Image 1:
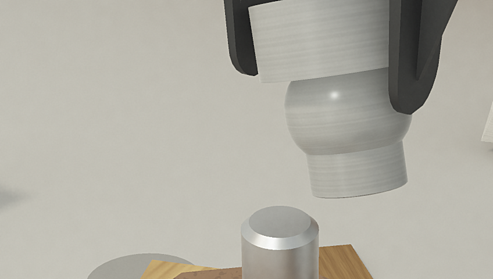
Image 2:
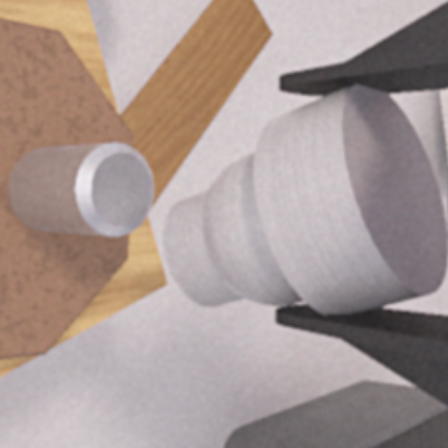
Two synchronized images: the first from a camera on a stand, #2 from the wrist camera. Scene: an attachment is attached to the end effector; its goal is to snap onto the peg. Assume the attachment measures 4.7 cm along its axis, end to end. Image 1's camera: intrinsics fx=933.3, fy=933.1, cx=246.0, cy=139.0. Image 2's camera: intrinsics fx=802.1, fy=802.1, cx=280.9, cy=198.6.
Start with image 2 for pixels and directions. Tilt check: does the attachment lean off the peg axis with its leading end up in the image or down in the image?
down
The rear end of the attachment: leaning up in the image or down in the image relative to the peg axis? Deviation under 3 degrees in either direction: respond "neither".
up
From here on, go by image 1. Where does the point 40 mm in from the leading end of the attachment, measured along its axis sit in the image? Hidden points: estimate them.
(336, 25)
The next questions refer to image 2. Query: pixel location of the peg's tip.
(122, 189)
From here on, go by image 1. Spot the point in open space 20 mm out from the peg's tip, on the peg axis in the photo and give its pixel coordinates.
(278, 147)
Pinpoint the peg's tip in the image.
(279, 221)
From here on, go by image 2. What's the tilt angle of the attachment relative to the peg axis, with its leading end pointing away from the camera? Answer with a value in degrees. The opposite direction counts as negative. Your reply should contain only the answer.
-11
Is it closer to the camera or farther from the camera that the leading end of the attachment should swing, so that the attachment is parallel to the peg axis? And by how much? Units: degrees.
farther, 11 degrees
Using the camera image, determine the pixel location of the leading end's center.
(200, 252)
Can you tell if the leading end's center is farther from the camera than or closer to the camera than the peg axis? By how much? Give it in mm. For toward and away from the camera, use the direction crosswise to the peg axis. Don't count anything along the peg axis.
farther, 16 mm
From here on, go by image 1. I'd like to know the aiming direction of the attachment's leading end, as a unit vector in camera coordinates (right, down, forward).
[0.15, 0.98, 0.11]
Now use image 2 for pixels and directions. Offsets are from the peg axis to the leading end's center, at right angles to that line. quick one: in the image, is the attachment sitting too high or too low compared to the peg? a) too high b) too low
b
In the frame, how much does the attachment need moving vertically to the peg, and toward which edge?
12 mm, toward the top edge
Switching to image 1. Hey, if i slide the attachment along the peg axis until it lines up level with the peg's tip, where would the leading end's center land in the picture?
(358, 208)
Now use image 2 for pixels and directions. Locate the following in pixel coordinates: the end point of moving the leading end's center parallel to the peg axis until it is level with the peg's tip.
(182, 251)
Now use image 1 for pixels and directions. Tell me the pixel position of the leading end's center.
(359, 187)
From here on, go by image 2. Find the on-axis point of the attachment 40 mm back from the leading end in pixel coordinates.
(364, 197)
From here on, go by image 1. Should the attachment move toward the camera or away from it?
toward
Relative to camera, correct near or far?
Near
